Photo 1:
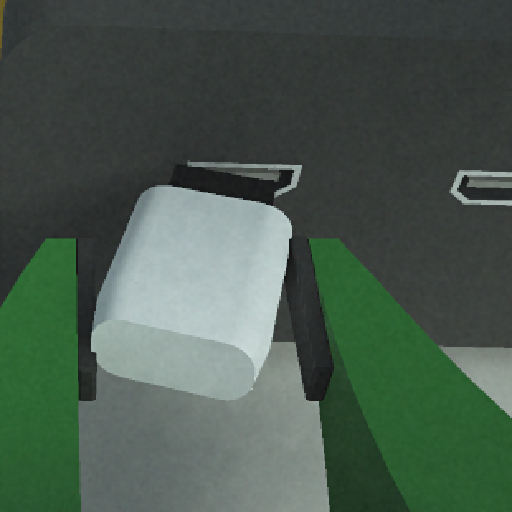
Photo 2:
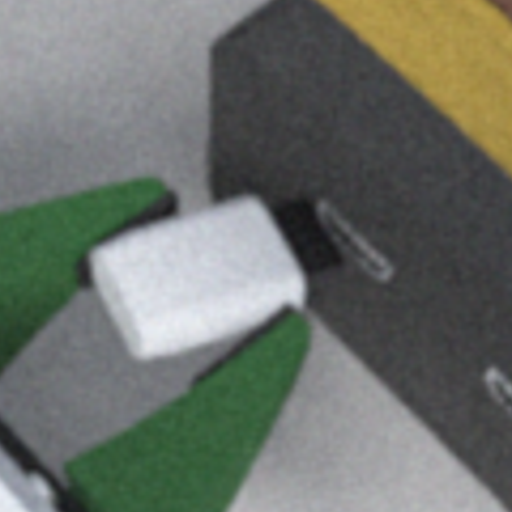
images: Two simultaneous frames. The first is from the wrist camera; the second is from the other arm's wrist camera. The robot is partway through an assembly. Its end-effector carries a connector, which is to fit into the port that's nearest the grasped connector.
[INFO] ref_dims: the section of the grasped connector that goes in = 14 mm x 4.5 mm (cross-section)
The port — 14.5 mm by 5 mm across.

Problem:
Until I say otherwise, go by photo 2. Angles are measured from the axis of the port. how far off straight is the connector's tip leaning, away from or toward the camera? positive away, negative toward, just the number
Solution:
+5°
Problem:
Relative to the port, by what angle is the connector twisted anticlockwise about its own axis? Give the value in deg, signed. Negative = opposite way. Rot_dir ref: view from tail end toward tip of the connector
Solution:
+3
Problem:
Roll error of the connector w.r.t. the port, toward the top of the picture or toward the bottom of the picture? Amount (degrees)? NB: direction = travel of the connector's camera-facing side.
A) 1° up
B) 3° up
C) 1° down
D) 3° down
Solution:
B
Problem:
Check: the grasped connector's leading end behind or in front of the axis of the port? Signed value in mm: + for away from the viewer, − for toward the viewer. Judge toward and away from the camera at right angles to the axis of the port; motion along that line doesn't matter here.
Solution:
-1.5
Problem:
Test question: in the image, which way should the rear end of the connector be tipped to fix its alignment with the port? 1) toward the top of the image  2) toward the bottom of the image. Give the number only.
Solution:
2
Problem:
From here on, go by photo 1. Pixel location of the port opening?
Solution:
(241, 180)
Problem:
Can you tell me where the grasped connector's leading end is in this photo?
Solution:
(224, 185)
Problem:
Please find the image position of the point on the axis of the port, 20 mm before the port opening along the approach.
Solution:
(258, 290)
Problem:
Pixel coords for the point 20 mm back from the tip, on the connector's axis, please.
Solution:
(198, 272)
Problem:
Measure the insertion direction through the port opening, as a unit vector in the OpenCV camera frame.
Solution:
[0.00, -0.72, 0.69]
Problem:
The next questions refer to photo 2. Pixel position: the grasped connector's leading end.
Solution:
(325, 236)
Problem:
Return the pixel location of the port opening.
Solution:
(353, 243)
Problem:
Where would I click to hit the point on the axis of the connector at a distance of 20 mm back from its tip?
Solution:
(213, 272)
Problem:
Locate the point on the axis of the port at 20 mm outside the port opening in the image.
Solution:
(261, 318)
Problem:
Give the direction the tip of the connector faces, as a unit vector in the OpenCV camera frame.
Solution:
[0.90, -0.33, 0.27]
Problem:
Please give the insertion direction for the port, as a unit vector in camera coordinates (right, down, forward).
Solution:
[0.75, -0.63, 0.17]
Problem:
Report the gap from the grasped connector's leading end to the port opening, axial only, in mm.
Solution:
3.5
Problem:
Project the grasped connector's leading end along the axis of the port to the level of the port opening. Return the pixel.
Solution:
(341, 223)
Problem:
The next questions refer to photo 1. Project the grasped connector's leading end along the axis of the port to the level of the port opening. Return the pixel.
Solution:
(222, 167)
